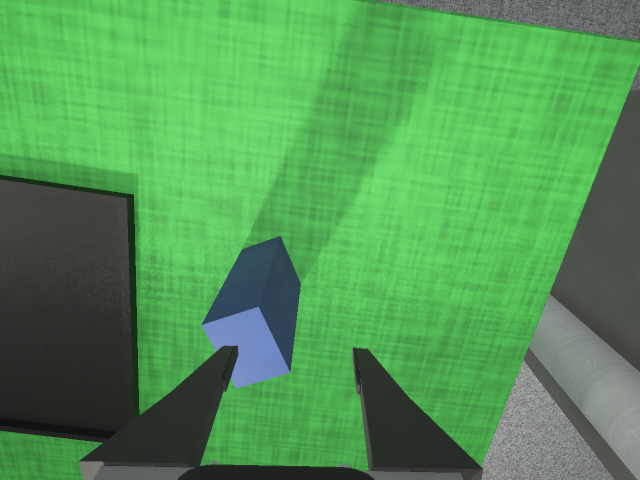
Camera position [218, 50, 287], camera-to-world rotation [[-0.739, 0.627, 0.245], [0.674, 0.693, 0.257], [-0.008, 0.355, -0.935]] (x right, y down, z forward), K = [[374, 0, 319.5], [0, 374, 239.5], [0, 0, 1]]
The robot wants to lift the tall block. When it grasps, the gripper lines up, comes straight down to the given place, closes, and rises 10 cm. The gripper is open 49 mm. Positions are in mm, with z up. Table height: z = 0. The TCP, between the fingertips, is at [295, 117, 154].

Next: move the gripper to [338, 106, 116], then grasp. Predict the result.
The fingers miss it, and close on air.

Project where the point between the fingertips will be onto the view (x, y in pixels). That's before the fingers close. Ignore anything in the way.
[228, 338]

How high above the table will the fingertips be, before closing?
116 mm

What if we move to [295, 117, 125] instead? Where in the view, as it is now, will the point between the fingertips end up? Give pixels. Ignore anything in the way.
[299, 314]

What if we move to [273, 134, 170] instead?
[363, 371]

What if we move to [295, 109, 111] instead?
[292, 290]

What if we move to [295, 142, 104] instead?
[331, 322]

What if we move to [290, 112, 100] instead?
[303, 278]

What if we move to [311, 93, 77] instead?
[259, 261]

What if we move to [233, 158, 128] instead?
[452, 296]

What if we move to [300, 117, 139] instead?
[290, 335]
